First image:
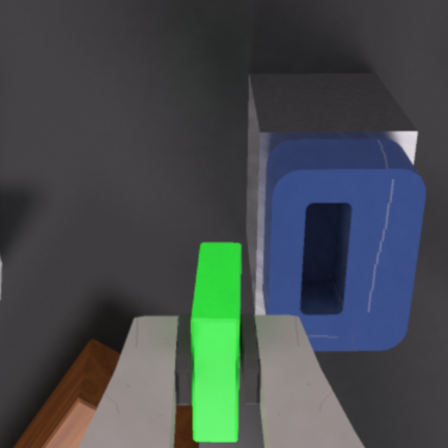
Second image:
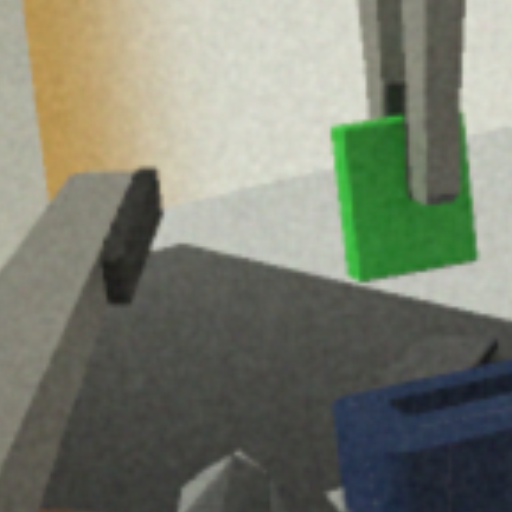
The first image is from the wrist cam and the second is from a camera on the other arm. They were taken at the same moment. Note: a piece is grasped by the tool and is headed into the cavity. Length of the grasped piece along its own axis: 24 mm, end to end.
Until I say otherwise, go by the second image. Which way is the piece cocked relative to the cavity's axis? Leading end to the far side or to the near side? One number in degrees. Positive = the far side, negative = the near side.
-3

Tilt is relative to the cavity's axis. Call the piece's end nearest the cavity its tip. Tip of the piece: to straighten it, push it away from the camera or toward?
Away

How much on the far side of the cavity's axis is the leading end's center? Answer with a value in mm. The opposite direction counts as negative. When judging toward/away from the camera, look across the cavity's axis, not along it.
17

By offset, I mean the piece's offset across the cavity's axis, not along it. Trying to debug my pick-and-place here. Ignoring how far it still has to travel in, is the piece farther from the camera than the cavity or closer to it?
Farther

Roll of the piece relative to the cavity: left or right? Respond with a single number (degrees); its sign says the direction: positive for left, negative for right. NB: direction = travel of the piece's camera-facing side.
0
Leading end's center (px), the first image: (220, 299)
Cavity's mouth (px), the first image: (325, 260)
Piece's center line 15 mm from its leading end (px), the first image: (217, 349)
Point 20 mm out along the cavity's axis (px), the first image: (341, 318)
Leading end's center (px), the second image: (413, 269)
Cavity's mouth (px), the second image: (464, 393)
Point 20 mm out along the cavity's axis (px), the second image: (453, 262)
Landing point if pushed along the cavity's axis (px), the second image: (421, 358)
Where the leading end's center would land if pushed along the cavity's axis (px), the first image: (219, 258)
